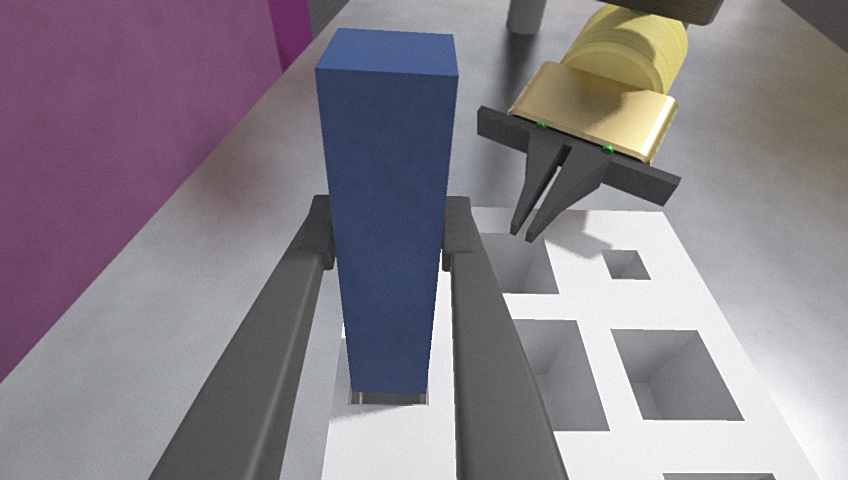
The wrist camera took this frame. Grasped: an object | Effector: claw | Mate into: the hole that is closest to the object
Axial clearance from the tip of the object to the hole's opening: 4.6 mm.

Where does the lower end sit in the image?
[391, 360]

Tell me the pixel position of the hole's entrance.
[390, 368]

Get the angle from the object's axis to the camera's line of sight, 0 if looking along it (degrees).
33

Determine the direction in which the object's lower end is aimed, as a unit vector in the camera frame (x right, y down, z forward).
[-0.05, 0.76, 0.65]

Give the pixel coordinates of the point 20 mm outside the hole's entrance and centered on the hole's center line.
[389, 341]

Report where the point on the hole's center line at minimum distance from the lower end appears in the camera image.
[390, 362]

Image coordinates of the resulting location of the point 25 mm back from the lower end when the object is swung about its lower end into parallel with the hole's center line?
[391, 325]

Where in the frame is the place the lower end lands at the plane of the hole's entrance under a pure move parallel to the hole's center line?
[391, 366]

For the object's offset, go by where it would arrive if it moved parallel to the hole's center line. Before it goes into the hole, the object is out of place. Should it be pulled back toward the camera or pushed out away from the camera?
Pulled back

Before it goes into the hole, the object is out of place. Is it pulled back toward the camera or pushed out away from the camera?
Pushed out

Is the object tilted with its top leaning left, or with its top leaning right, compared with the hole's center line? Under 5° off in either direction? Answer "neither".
neither

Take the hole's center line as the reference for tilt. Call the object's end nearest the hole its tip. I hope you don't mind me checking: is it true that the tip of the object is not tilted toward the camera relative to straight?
No

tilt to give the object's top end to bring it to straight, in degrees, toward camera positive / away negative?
+5°

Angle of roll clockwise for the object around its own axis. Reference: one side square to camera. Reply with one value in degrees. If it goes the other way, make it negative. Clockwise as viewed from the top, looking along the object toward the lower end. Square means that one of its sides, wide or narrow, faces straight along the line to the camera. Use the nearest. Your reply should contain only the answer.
+4
